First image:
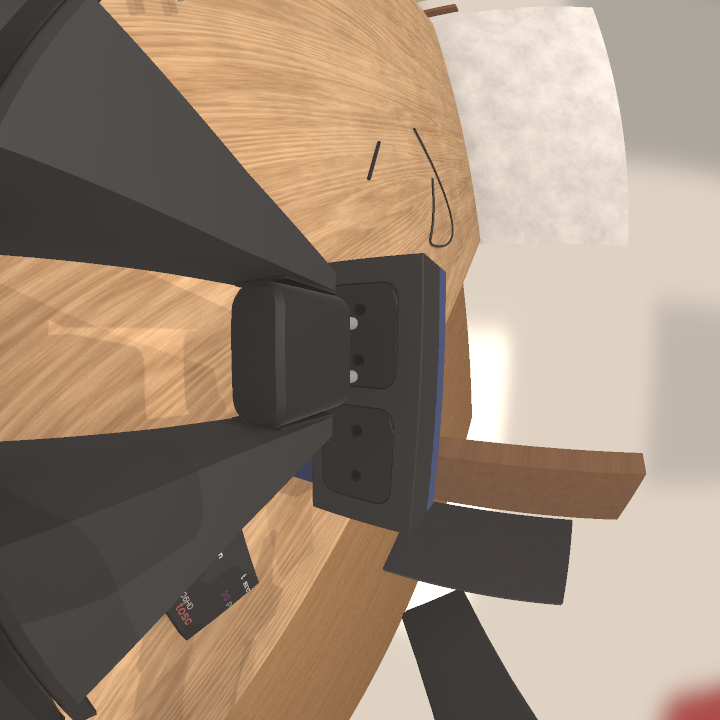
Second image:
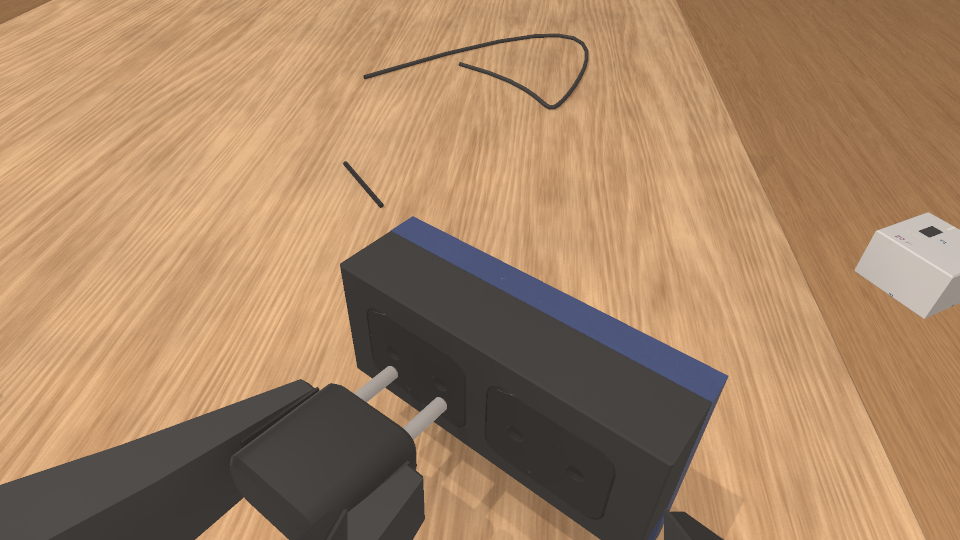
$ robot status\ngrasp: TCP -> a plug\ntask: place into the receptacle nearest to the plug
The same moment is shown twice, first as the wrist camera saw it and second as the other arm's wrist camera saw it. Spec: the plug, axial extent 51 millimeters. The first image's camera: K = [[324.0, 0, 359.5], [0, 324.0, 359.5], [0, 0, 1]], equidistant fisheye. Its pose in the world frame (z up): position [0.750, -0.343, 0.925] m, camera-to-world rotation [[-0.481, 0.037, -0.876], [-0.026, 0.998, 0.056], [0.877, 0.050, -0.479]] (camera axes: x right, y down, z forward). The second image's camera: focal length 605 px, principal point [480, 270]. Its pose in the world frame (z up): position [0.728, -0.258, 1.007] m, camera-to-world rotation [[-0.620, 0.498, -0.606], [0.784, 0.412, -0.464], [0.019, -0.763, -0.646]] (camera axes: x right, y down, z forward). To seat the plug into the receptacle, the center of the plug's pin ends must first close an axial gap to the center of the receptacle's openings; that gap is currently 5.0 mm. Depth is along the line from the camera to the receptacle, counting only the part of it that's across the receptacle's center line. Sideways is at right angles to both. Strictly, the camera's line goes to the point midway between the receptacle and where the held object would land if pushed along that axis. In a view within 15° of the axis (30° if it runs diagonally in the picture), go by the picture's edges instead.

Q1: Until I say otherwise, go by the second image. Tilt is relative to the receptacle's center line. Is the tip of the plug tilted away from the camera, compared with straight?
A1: Yes

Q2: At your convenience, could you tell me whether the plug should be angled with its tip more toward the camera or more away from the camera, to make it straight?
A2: Toward

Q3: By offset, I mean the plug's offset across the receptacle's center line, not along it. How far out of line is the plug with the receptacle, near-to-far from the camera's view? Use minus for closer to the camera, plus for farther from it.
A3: -3 mm

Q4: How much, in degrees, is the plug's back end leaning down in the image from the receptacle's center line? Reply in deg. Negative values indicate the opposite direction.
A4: -1

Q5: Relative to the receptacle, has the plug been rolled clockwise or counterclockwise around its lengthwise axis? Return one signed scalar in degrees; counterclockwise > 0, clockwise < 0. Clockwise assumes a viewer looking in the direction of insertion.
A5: 1

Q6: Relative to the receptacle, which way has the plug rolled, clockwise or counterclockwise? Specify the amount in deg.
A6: counterclockwise, 1 degree

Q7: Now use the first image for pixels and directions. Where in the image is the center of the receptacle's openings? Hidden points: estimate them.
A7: [358, 334]

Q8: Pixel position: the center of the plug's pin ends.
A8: [352, 349]

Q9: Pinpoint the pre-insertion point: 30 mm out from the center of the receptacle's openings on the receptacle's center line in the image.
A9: [309, 331]

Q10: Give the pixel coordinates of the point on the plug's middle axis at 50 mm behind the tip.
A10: [255, 355]

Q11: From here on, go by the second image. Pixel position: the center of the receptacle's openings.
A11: [415, 368]

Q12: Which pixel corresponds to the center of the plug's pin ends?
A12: [417, 386]

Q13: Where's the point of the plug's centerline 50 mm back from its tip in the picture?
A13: [275, 508]

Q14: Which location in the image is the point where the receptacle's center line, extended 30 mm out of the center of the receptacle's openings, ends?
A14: [339, 434]

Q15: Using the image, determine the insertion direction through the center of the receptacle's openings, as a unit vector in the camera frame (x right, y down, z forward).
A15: [0.62, -0.50, 0.61]

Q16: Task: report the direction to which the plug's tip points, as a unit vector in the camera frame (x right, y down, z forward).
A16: [0.61, -0.46, 0.65]

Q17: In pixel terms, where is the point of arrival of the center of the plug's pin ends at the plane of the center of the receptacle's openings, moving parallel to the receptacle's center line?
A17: [429, 375]

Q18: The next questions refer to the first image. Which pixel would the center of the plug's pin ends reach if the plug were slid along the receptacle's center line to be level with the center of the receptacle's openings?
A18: [359, 349]
